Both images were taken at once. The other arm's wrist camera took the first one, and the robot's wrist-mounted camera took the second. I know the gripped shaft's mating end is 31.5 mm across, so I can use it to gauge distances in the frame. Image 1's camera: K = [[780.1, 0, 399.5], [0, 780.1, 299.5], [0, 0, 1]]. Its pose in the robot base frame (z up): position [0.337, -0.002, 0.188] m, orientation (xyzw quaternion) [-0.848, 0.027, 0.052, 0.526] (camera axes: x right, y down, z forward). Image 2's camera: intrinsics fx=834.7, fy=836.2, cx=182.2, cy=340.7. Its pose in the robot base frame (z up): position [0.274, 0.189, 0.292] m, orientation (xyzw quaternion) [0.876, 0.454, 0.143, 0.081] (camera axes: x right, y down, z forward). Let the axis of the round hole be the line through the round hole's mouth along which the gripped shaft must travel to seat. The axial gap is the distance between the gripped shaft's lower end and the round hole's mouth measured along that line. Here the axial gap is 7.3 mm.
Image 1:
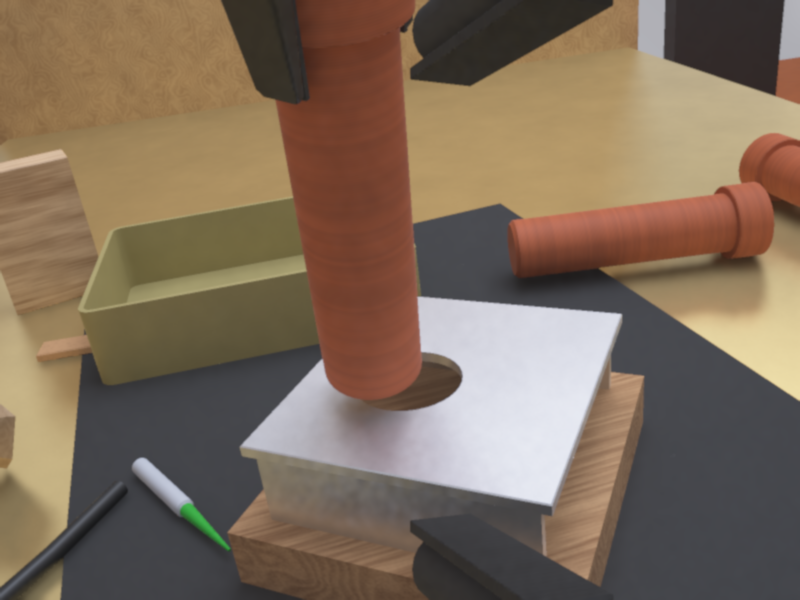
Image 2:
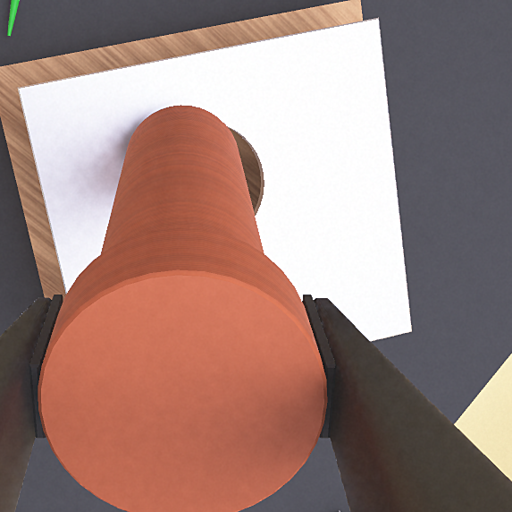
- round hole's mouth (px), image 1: (408,379)
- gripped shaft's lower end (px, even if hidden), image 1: (373,367)
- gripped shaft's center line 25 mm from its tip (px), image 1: (366,310)
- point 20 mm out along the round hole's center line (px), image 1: (401,326)
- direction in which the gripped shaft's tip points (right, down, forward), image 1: [0.07, 0.76, 0.65]
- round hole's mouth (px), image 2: (204,185)
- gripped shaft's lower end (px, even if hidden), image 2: (182,161)
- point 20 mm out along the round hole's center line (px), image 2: (219,192)
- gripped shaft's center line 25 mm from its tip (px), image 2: (182,186)
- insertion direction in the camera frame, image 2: [-0.18, -0.27, 0.95]
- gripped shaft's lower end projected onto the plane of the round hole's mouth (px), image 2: (178,159)
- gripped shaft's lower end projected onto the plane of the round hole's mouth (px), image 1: (376,386)
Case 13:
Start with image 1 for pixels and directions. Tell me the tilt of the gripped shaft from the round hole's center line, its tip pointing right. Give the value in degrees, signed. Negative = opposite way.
-2
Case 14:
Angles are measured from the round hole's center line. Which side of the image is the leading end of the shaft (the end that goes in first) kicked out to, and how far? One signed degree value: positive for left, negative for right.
2°
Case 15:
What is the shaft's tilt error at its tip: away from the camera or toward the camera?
The tip is off by 14° away from the camera.
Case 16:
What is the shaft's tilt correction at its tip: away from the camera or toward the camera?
The tip needs 14° toward the camera.
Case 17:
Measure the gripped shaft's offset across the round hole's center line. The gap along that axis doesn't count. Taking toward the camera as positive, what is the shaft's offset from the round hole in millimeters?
1.3 mm
